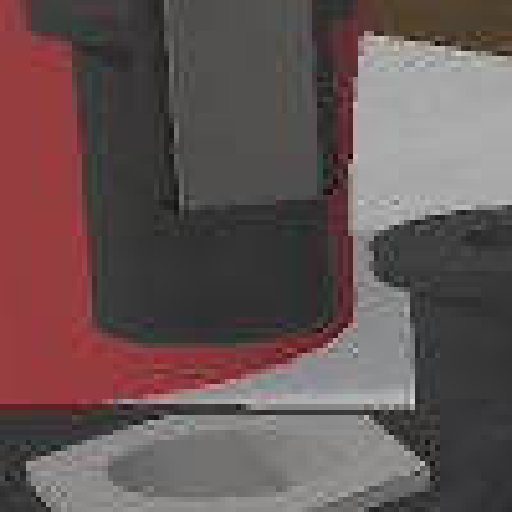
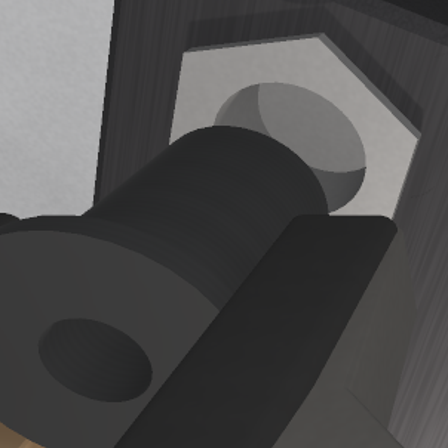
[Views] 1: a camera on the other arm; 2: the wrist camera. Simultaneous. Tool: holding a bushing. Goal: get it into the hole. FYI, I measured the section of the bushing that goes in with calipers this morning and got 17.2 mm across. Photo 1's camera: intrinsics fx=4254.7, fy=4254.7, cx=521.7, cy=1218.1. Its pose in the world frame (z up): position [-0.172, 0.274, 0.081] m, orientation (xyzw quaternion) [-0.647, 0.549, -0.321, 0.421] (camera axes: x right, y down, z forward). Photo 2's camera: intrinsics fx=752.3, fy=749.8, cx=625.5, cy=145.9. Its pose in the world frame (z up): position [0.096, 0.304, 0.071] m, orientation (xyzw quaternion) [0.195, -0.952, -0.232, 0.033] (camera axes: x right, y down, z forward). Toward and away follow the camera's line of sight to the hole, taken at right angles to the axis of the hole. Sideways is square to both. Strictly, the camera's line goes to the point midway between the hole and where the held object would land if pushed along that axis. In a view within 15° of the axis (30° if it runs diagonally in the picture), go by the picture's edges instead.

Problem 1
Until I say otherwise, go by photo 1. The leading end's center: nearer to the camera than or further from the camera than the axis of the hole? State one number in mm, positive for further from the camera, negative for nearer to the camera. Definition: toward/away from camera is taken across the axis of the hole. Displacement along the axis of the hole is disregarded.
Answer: 0

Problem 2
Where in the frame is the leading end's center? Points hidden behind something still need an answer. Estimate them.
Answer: (213,314)

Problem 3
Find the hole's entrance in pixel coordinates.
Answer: (225,463)

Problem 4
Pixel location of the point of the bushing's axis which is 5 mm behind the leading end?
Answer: (208,244)

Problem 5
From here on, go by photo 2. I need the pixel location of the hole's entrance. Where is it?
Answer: (289,152)

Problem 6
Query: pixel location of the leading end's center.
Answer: (243,201)

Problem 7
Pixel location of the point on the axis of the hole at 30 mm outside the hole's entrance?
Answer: (127,328)

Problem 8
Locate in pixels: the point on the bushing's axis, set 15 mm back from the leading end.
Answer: (157,294)

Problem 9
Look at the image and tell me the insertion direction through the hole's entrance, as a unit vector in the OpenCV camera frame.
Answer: [0.03, -0.45, 0.89]

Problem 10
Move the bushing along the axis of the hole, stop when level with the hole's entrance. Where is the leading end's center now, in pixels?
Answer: (289,152)

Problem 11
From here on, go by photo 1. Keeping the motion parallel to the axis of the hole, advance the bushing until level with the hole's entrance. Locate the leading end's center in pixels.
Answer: (225,463)
